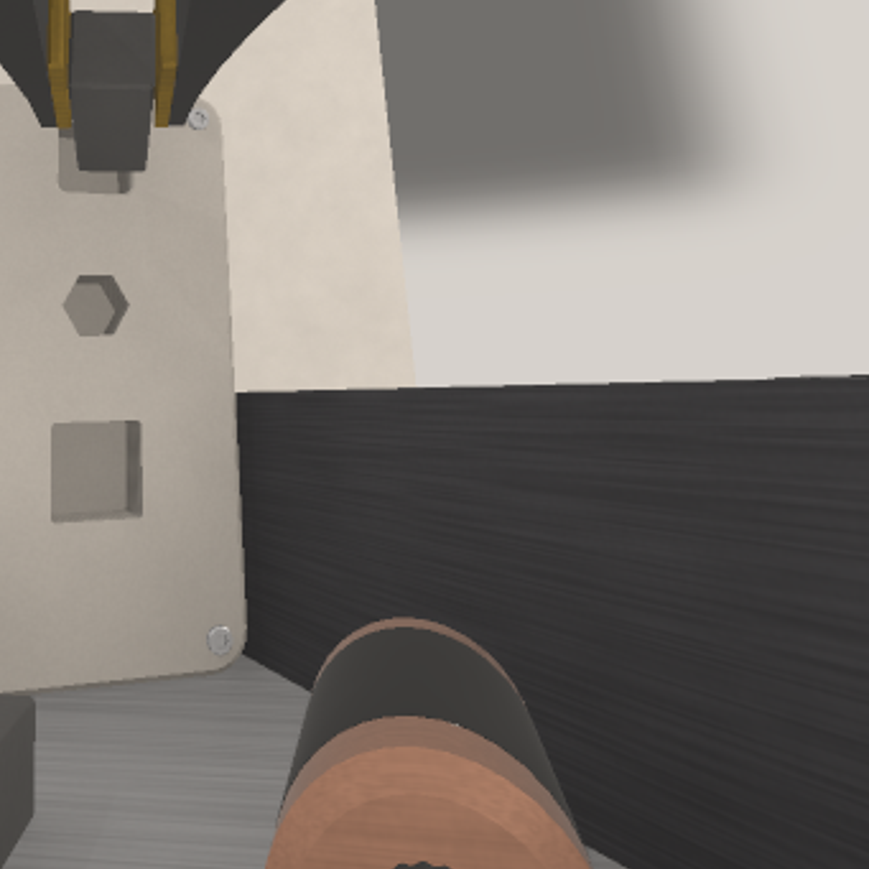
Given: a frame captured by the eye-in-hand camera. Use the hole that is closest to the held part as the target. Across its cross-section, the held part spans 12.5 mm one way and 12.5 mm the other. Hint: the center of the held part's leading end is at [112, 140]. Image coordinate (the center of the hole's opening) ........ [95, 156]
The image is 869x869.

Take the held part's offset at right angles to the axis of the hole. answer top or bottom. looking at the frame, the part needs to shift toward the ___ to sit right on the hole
bottom

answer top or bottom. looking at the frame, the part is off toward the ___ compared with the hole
top

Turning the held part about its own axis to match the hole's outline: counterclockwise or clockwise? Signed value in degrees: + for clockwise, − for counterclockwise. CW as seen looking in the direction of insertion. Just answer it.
-3

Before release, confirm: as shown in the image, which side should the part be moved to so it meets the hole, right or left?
Left

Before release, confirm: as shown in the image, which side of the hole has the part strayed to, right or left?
Right

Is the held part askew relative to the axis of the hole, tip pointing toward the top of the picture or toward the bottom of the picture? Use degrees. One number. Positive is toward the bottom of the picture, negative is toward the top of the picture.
4

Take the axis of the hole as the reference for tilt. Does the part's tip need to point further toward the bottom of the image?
No

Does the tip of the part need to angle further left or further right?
Further left

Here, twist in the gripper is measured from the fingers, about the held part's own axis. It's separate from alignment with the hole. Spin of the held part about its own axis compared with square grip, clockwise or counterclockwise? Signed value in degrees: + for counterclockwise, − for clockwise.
-2
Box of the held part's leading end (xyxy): [80, 111, 143, 170]
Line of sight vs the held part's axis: 20°
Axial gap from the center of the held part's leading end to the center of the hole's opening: 7.6 mm
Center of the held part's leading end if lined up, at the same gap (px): [103, 145]
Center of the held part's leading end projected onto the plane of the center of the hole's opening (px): [104, 151]
